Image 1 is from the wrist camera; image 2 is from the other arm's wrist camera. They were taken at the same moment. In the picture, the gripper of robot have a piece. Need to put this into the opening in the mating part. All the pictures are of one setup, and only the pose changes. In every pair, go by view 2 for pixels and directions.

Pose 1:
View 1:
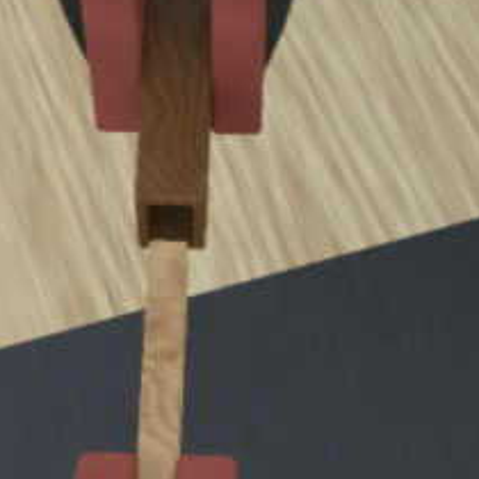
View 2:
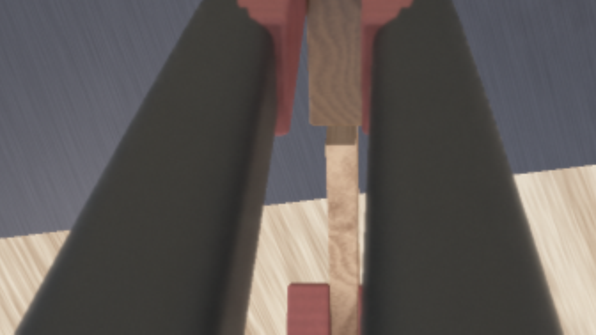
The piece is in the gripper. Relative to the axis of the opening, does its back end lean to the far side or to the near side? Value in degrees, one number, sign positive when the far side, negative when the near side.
0
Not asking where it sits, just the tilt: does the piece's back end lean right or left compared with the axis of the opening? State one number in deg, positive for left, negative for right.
0
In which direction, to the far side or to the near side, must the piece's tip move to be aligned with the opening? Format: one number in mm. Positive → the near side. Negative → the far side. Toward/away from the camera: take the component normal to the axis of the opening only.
0.0
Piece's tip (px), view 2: (341, 127)

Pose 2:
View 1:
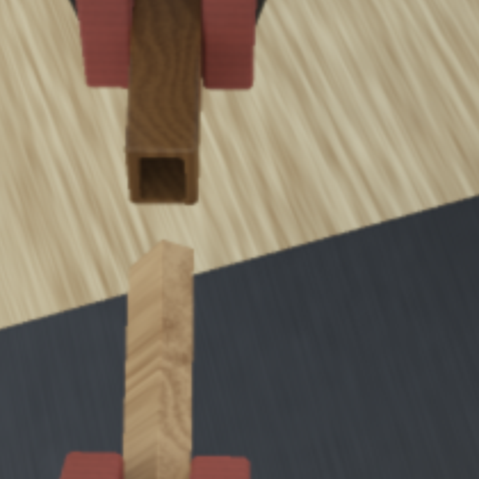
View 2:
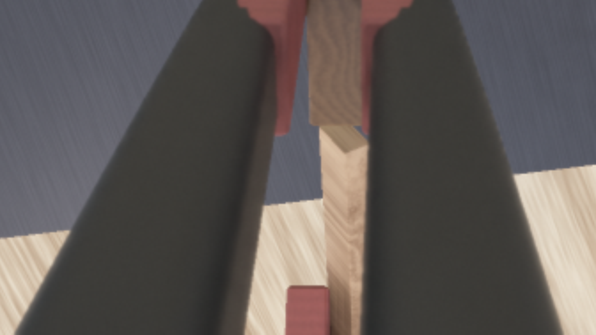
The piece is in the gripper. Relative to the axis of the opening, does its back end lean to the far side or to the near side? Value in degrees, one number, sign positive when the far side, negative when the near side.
0
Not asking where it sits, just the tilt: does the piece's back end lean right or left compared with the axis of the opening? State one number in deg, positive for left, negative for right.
-1
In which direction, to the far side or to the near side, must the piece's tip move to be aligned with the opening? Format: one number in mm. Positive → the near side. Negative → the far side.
3.9
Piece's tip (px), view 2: (343, 134)

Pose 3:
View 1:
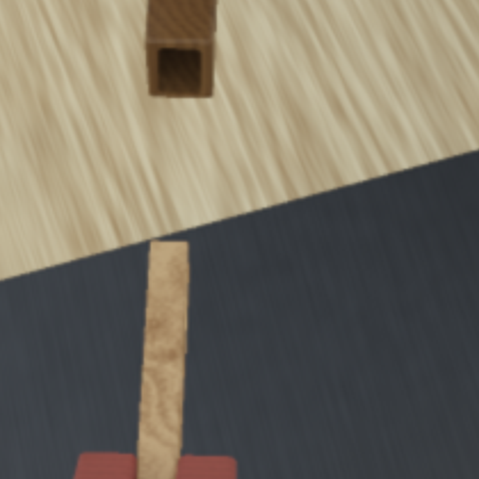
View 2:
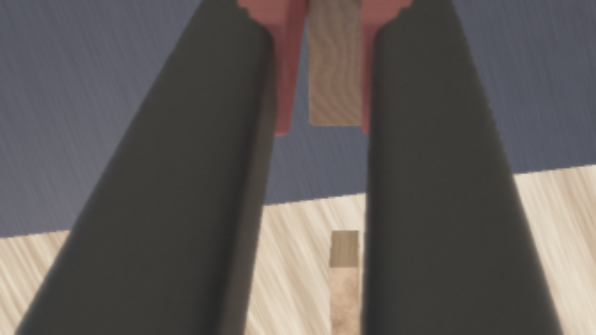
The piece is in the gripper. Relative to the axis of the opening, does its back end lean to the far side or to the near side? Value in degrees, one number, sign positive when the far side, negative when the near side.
0
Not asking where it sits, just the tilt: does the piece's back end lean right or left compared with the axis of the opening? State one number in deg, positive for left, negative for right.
0
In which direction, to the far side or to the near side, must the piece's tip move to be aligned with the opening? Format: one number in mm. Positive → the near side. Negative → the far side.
0.0
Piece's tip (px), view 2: (344, 248)

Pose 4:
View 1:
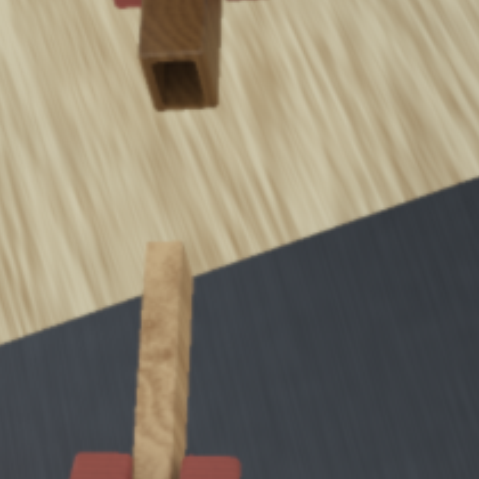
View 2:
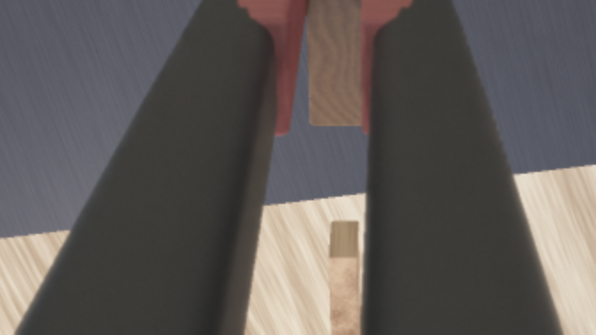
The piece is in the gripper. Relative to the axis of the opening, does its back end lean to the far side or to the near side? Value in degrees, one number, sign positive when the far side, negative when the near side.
0
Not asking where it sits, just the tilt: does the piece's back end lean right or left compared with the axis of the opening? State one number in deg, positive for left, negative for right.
0
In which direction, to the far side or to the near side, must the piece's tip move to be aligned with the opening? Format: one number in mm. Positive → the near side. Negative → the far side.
0.1
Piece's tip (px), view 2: (344, 239)

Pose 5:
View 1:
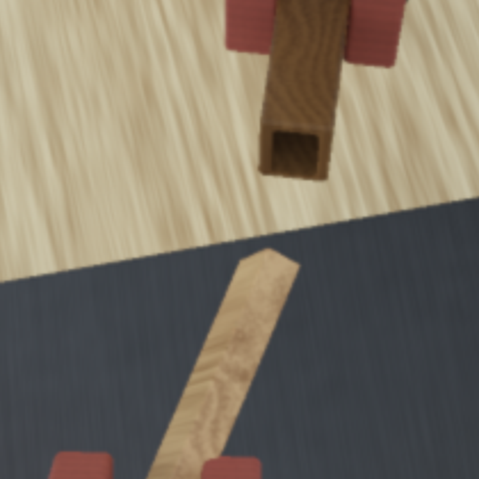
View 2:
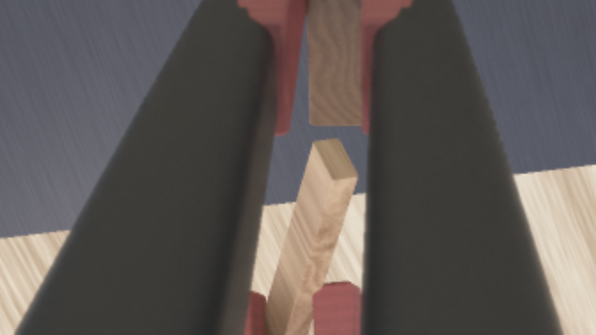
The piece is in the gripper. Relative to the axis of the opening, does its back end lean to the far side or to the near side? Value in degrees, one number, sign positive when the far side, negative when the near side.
6
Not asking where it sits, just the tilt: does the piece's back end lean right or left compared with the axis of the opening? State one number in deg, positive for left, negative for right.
14
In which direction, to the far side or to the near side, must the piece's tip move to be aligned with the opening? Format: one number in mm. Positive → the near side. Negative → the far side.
3.6
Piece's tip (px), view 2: (335, 158)
